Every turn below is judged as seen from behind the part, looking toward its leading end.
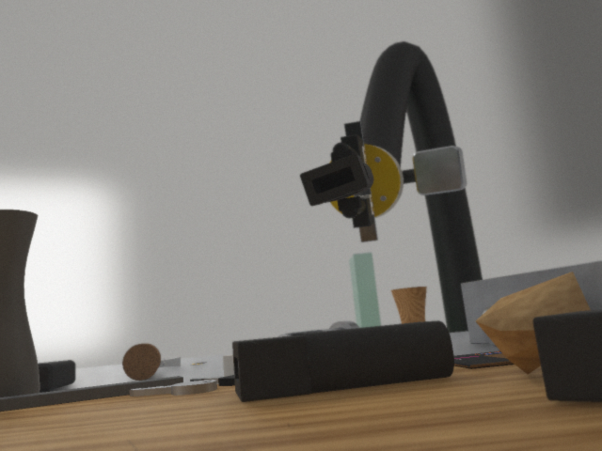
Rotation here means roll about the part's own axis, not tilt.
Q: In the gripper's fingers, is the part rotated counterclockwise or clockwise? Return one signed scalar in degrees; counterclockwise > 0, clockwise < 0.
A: -11.2

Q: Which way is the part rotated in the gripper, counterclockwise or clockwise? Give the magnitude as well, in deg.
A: 11.2° clockwise
